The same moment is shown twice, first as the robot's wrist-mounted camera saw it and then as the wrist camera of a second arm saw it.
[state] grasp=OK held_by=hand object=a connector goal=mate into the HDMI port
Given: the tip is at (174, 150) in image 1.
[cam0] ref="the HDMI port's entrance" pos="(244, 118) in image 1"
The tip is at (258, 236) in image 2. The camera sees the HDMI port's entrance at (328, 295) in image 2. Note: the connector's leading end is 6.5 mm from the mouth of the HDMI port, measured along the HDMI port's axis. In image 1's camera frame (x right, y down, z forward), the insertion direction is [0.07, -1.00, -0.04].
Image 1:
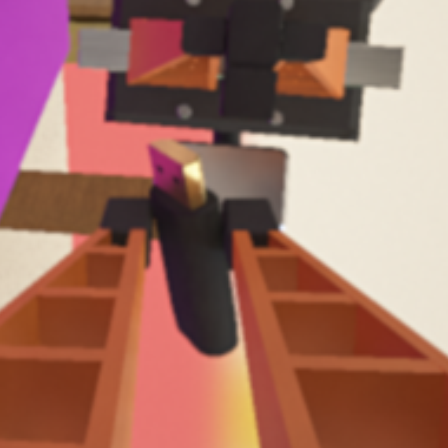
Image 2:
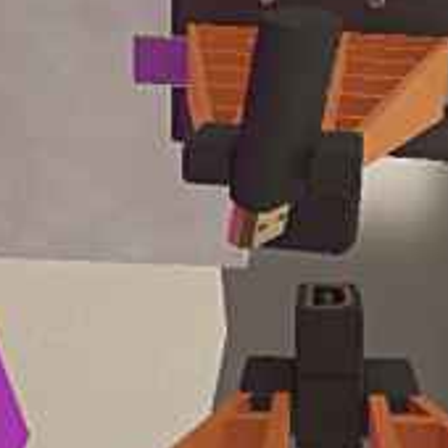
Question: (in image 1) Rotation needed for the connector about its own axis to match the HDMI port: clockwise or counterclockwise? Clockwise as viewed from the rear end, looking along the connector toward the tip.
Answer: Counterclockwise

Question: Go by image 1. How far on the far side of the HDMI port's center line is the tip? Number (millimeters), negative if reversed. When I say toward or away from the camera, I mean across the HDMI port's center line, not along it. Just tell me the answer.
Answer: -22

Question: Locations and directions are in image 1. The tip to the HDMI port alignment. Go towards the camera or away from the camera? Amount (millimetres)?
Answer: 22 mm away

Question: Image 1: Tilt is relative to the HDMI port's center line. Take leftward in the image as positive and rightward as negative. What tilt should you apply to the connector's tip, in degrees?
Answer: -12°

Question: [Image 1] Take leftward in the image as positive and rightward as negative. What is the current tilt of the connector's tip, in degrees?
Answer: 12°

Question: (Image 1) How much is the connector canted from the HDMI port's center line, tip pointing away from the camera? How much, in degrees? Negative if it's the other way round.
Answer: -22

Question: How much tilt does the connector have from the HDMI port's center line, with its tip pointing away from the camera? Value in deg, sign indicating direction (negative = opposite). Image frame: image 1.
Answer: -22
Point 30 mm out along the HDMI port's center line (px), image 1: (233, 257)
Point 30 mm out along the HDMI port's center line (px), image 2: (330, 108)
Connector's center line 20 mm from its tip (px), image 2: (277, 141)
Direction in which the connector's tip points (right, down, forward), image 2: [-0.16, 0.81, 0.56]
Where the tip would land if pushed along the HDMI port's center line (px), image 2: (258, 269)
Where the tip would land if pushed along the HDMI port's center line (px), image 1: (177, 114)
